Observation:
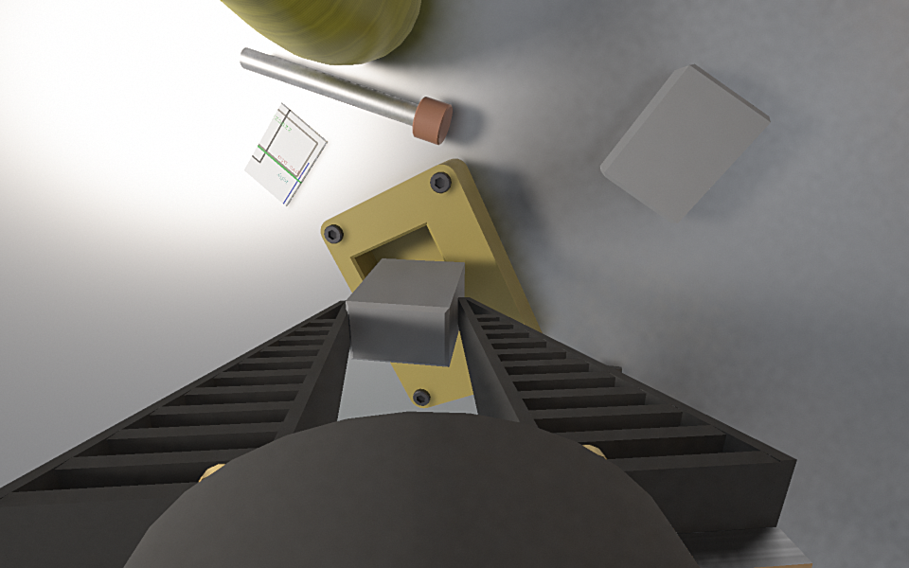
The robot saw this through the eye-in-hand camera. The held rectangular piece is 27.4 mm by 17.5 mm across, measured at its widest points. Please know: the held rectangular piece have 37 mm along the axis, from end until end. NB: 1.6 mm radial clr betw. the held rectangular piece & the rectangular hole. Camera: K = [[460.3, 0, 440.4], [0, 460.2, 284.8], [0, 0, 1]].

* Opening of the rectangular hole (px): (401, 268)
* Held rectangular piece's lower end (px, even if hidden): (424, 284)
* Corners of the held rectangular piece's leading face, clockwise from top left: (386, 260), (461, 264), (461, 307), (388, 302)
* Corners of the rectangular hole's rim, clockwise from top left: (353, 258), (425, 225), (451, 279), (379, 307)
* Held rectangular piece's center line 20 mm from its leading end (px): (411, 309)
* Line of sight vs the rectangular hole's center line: 26 degrees
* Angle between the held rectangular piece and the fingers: 14 degrees
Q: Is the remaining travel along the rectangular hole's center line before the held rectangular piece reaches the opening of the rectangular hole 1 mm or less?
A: No
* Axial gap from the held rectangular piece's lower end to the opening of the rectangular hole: 8.9 mm
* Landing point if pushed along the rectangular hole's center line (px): (430, 275)
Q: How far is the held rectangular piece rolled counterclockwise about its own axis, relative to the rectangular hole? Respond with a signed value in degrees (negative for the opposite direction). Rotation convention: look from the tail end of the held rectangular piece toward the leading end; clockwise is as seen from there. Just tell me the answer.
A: -26
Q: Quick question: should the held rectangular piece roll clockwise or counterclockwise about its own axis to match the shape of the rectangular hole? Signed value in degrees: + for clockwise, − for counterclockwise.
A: -26
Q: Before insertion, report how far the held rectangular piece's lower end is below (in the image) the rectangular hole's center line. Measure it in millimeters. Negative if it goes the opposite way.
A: 1.7
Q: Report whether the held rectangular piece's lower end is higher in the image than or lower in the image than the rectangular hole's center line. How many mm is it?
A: 1.7 mm lower
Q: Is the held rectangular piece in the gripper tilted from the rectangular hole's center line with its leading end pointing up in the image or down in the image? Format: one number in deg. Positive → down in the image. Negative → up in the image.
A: -1
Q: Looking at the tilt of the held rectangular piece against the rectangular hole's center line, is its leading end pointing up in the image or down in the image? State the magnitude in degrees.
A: 1 degree up
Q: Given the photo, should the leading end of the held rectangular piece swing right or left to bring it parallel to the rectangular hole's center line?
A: Right
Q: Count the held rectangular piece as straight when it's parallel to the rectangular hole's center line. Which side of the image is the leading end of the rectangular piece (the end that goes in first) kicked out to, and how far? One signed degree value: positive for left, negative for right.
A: 4°
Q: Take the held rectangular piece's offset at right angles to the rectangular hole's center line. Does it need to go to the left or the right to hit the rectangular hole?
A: left
